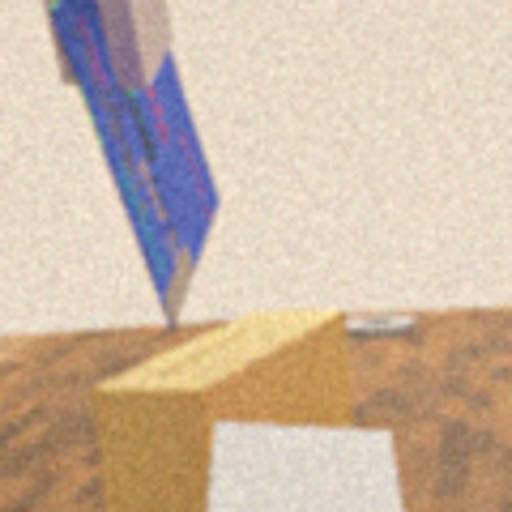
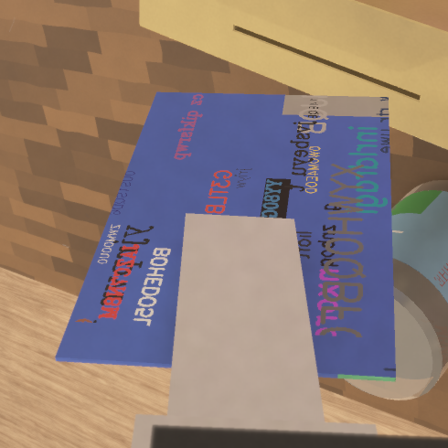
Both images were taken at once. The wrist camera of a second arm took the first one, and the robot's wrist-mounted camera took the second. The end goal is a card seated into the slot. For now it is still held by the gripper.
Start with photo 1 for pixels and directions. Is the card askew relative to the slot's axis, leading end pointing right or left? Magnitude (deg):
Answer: Right, 12°
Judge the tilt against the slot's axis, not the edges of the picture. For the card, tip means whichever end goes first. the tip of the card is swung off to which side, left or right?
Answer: right
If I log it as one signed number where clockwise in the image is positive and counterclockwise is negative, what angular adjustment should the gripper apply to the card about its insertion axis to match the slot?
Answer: 6°
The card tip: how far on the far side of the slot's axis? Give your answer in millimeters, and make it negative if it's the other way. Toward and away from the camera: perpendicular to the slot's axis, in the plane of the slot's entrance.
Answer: 0
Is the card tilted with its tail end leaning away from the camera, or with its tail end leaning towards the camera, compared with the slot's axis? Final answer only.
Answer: Towards
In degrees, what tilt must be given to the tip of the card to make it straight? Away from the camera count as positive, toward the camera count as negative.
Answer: -27°
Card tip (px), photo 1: (197, 263)
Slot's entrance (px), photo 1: (205, 351)
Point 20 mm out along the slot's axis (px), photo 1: (198, 273)
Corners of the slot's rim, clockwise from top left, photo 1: (158, 373), (242, 331), (246, 331), (163, 373)
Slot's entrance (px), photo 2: (321, 61)
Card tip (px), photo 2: (270, 95)
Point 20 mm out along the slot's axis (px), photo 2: (277, 91)
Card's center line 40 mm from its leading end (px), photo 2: (252, 197)
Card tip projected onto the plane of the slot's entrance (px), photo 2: (321, 61)
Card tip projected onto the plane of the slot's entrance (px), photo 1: (205, 351)
